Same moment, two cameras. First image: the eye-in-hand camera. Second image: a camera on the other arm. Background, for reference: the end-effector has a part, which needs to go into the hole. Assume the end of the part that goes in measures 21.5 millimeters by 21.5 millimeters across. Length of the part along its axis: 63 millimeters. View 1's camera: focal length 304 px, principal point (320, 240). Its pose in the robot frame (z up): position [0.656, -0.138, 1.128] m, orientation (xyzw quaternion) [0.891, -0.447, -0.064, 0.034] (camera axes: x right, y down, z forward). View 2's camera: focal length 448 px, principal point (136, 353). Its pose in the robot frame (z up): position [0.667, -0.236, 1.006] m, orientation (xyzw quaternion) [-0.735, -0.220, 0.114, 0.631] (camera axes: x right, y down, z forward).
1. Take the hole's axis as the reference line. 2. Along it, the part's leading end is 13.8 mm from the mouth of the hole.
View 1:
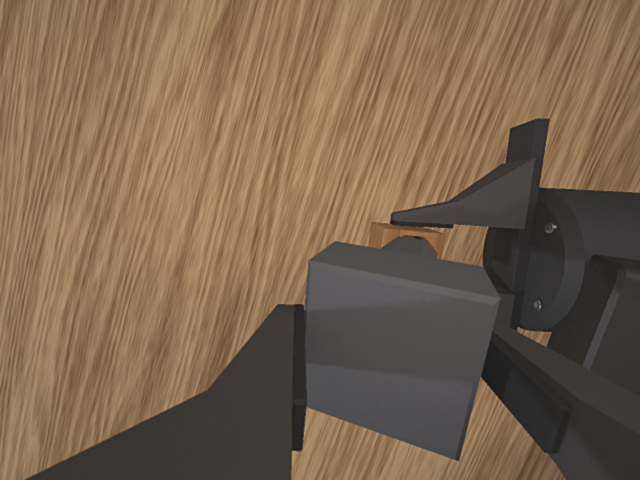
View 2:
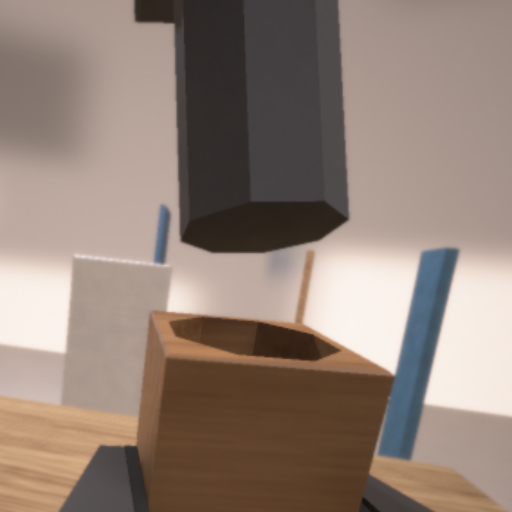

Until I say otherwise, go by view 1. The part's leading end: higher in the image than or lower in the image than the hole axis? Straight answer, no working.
higher
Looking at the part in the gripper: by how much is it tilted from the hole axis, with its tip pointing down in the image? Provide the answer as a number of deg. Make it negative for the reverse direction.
-3.8
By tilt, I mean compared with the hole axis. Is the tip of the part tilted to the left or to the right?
The tip is tilted to the right.
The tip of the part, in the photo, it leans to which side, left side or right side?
right
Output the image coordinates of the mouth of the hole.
(410, 261)
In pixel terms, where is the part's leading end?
(406, 265)
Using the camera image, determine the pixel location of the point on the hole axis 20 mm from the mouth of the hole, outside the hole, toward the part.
(428, 273)
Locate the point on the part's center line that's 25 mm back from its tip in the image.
(400, 288)
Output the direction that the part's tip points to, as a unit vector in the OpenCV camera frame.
[0.33, -0.20, 0.92]
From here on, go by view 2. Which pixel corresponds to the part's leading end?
(259, 231)
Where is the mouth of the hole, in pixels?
(250, 335)
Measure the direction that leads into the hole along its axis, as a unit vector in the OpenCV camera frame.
[-0.10, 0.96, 0.27]
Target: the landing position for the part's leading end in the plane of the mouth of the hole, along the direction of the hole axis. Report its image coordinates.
(243, 325)
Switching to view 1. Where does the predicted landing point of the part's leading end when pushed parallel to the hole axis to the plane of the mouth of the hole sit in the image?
(396, 258)
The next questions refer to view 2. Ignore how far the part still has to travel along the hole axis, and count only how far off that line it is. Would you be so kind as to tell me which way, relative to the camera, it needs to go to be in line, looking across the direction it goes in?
Toward the camera
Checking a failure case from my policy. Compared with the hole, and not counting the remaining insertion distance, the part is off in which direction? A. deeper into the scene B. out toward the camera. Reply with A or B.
A
